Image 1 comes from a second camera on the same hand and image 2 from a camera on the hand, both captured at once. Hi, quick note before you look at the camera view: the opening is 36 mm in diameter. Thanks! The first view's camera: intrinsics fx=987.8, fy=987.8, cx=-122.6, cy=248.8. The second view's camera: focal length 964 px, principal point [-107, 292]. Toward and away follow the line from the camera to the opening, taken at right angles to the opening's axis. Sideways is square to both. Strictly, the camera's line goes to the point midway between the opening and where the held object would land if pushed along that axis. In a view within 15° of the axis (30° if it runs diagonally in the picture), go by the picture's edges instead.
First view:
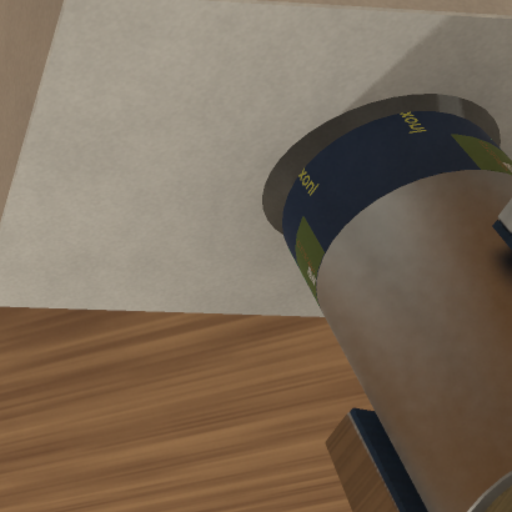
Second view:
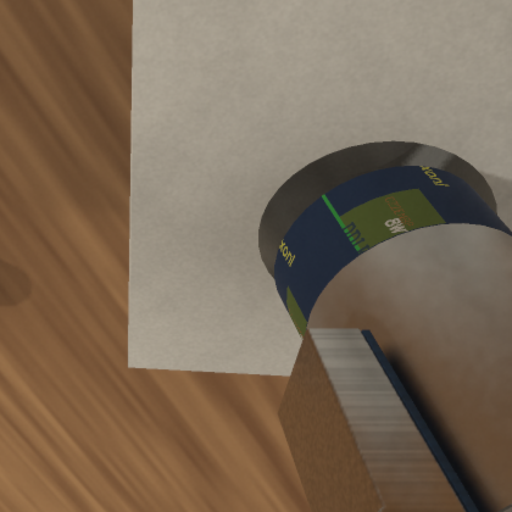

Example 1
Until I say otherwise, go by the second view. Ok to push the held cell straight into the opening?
Not yet. Tilt the held cell's back end 13° left, pivoting on its leading end. Then push it straight in.
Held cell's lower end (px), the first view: [388, 200]
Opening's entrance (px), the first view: [377, 176]
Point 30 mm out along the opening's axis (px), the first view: [449, 331]
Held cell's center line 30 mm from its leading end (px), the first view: [479, 329]
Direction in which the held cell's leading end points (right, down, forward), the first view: [0.00, -0.62, 0.79]
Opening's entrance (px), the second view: [372, 232]
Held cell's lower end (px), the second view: [377, 252]
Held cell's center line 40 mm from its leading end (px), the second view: [498, 430]
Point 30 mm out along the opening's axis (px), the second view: [401, 360]
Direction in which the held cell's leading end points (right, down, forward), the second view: [0.00, -0.62, 0.79]
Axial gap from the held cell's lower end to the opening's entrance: 5.1 mm
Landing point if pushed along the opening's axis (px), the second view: [372, 232]
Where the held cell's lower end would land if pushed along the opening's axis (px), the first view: [377, 176]
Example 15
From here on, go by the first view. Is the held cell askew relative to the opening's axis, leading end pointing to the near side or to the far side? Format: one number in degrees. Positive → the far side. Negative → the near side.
12
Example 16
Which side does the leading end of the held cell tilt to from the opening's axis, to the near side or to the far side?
Far side
